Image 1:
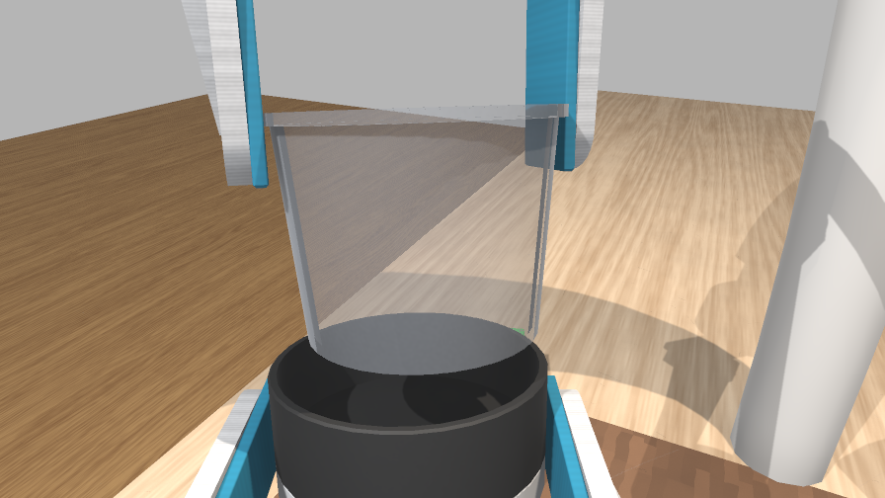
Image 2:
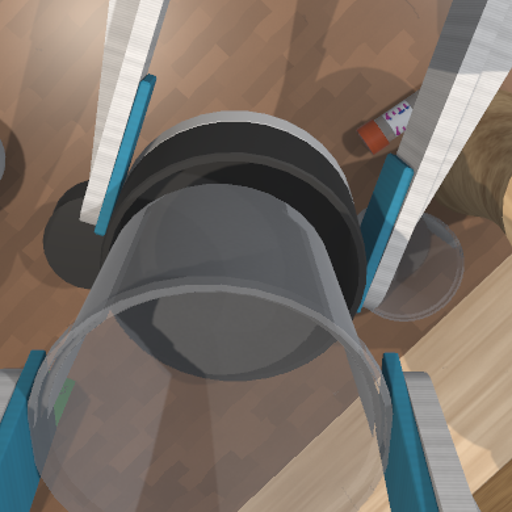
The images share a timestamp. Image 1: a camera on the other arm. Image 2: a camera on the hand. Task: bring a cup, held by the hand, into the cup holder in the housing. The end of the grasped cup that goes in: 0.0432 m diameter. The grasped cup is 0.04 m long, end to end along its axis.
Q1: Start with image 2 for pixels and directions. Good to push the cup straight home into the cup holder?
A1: Yes. It's lined up and straight, so push it straight in.
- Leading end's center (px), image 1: (423, 324)
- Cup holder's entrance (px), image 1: (409, 358)
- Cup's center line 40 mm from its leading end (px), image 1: (415, 109)
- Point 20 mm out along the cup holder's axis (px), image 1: (406, 260)
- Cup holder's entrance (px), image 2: (233, 276)
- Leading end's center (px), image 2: (219, 285)
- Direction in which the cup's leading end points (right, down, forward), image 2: [0.00, -0.43, 0.90]
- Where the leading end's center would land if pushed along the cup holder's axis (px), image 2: (221, 264)
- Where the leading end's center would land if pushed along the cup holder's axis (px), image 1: (424, 362)
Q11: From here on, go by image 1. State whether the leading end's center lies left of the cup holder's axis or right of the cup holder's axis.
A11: Right
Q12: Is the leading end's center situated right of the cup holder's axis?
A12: Yes
